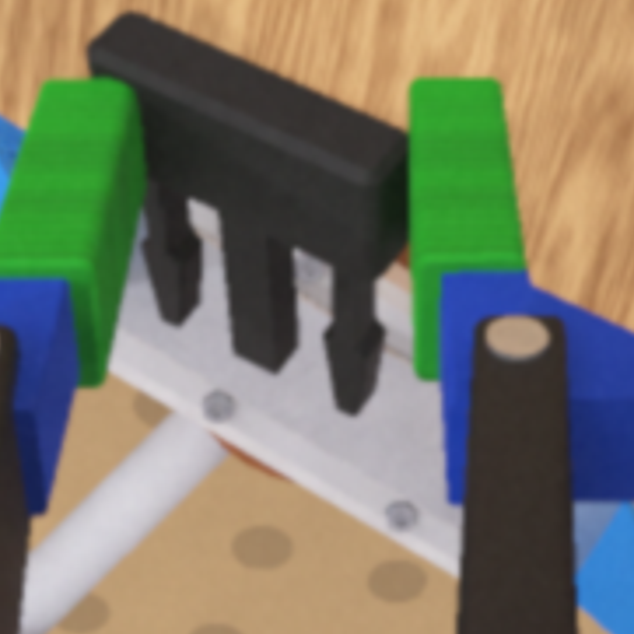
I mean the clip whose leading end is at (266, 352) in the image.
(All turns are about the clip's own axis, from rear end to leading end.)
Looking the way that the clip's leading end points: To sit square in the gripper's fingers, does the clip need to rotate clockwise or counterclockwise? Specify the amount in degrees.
32° counterclockwise
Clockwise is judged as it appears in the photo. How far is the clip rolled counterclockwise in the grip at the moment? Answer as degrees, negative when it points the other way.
-32
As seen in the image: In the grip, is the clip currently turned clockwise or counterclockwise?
clockwise
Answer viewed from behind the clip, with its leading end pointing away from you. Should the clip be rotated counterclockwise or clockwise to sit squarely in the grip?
counterclockwise
